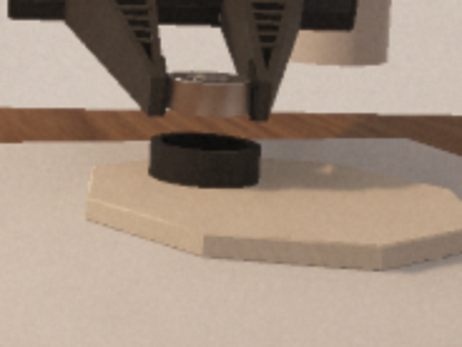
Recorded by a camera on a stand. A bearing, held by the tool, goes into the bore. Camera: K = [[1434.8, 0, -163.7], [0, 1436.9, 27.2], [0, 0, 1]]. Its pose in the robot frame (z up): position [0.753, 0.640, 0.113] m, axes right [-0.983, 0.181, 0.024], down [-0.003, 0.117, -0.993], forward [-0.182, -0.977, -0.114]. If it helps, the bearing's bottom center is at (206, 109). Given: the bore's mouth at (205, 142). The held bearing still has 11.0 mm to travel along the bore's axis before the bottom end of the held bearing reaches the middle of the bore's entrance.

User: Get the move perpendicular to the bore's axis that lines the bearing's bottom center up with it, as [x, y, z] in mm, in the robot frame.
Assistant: [0.0, 0.0, 0.0]

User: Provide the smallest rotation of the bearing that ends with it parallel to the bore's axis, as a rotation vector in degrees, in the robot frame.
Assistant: [0, 0, 0]

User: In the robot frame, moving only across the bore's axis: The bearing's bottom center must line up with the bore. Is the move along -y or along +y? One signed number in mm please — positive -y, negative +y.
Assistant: 0.0

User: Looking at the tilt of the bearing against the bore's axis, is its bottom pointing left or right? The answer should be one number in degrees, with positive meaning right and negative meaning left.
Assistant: 0

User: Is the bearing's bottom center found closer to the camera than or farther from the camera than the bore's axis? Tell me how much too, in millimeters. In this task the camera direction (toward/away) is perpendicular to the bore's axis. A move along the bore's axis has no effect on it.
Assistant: Hard to tell from this view: probably between 13.0 mm closer and 6.0 mm farther. I'd look again from closer, or from another side.

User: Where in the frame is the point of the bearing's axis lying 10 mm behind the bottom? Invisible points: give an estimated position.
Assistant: (208, 78)

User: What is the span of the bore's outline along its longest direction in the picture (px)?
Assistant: 89 px

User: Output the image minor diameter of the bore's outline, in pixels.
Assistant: 16 px

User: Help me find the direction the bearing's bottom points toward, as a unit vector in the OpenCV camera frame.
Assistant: [-0.02, 0.99, 0.11]

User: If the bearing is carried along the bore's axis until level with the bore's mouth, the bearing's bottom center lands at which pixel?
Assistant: (205, 142)
